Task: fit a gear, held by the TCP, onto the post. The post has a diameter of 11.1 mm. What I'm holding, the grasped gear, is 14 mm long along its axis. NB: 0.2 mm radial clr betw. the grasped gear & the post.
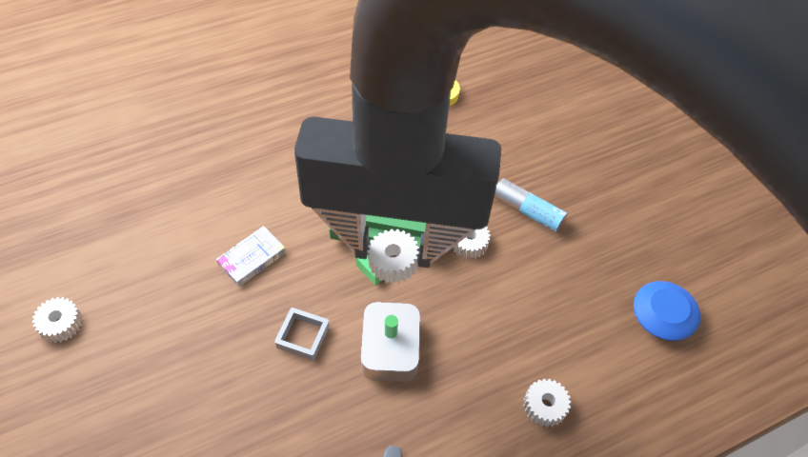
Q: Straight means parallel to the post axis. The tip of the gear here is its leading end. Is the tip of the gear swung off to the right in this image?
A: Yes.
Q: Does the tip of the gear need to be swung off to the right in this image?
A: No.
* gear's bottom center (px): [394, 261]
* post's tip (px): [391, 320]
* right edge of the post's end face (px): [398, 321]
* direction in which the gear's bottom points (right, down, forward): [0.06, 0.57, 0.82]
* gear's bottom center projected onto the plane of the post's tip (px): [391, 319]
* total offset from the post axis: 0.8 mm
